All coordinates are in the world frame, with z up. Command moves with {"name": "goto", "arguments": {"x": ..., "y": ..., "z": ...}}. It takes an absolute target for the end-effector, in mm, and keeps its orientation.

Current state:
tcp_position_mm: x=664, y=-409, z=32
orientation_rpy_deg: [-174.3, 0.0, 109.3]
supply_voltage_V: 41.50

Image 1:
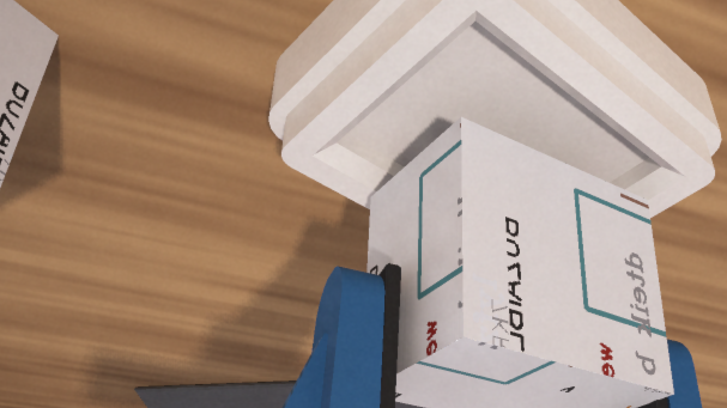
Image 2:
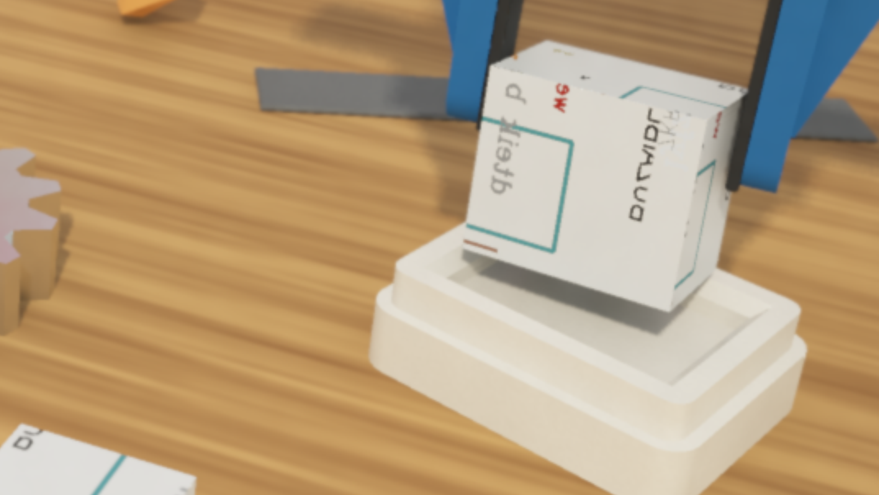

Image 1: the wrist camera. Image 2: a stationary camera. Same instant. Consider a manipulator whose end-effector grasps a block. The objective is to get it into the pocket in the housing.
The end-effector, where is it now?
x=664, y=-409, z=32
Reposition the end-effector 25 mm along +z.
{"name": "goto", "arguments": {"x": 664, "y": -409, "z": 57}}
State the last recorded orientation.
[-174.3, 0.0, 109.3]
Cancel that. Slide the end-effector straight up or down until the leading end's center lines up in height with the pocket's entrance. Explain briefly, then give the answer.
Now at x=664, y=-409, z=32
Move by x=0, y=0, z=-2
x: 664 + 0 = 664
y: -409 + 0 = -409
z: 32 - 2 = 30
Answer: {"name": "goto", "arguments": {"x": 664, "y": -409, "z": 30}}
